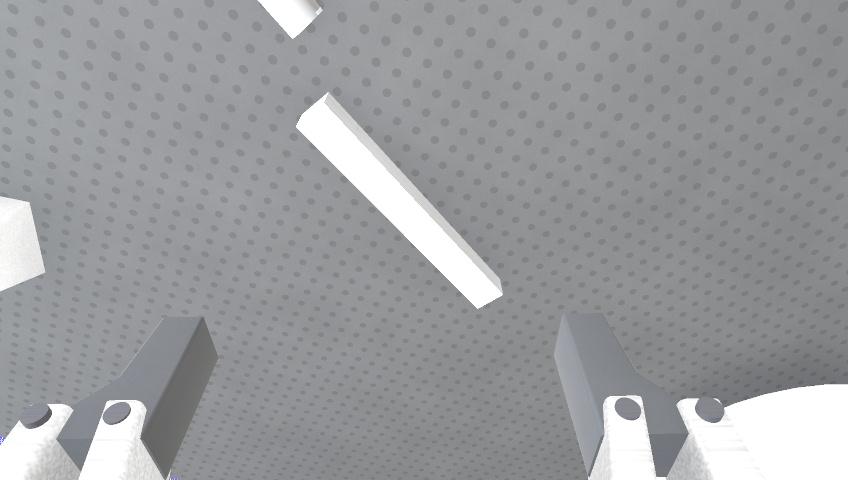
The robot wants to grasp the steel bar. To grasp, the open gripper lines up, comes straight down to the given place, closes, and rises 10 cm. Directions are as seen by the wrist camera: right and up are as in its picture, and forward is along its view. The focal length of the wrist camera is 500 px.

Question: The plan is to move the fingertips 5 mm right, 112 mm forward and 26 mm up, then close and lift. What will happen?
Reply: The fingers miss it, and close on air.
